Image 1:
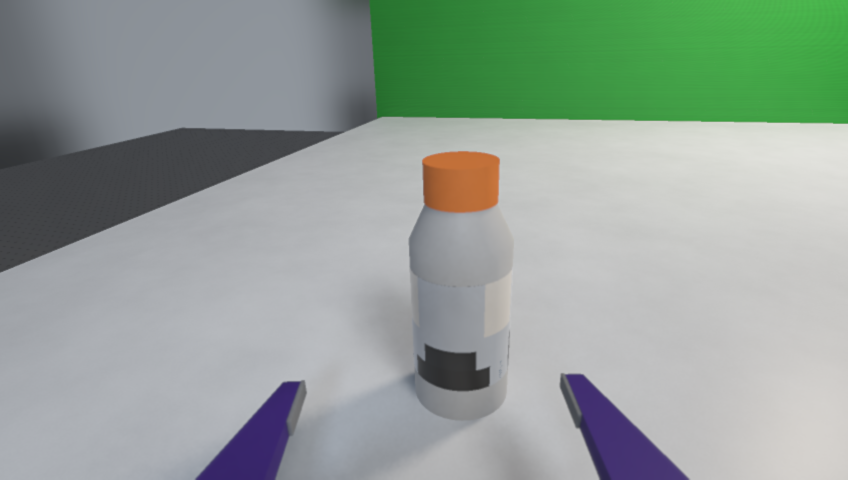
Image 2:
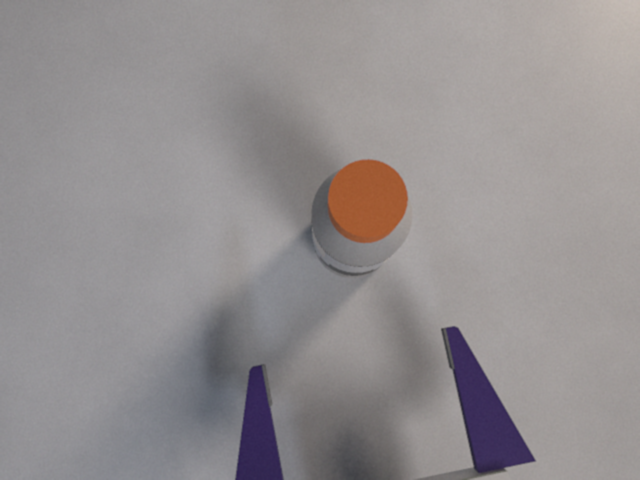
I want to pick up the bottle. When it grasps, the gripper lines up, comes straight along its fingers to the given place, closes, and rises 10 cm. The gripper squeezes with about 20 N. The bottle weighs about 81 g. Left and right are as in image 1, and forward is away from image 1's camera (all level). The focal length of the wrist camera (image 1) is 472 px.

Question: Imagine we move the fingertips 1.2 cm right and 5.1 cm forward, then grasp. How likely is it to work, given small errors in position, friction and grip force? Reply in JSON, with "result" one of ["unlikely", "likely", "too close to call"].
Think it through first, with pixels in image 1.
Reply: Open fingertips: [363, 300] and [555, 295]
Their height above the table: 4.6 cm
Way in: clear.
The fingers overlap it by 2.0 cm from their tips.
Width at the pads: 3.9 cm
Once gripped, the pads press on it head-on.
Weight: about 81 g
Center of mass: [460, 297]
The pads can hold that.
Answer: {"result": "likely"}

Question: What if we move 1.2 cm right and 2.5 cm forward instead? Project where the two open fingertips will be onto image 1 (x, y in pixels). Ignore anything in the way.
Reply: [355, 338] and [574, 332]

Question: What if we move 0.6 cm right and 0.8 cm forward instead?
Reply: [330, 368] and [571, 361]

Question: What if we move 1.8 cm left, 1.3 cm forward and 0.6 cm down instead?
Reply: [262, 374] and [493, 368]

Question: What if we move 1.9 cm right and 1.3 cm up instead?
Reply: [364, 348] and [628, 341]

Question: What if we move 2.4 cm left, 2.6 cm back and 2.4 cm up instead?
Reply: [166, 380] and [493, 372]

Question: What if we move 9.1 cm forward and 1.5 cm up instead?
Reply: [346, 231] and [511, 226]

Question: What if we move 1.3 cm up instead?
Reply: [300, 352] and [563, 345]

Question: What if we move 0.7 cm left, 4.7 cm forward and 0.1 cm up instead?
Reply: [314, 306] and [510, 300]
